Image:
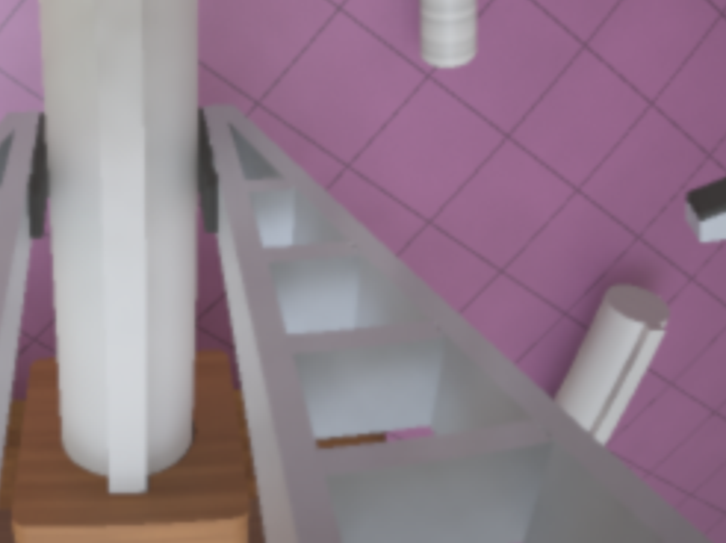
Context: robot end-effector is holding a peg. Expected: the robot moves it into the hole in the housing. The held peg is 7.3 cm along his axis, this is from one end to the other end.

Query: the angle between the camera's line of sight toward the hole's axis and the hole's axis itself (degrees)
46°
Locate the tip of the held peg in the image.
(127, 434)
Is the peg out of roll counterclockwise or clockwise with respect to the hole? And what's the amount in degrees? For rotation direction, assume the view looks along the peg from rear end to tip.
0°
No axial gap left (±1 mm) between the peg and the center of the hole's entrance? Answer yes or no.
Yes
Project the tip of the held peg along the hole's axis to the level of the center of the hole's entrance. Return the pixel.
(127, 437)
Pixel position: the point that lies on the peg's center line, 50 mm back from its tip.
(121, 121)
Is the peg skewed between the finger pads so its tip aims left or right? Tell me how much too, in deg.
0°
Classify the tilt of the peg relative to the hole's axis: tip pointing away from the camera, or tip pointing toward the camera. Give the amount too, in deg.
Toward, 1°
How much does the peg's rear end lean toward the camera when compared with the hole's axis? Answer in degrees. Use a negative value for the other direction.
-1
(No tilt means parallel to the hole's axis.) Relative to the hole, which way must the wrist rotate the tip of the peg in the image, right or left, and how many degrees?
Right, 2 degrees
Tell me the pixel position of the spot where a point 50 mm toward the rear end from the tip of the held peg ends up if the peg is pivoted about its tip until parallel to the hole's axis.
(106, 126)
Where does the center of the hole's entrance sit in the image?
(129, 432)
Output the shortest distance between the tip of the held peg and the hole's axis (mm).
1 mm
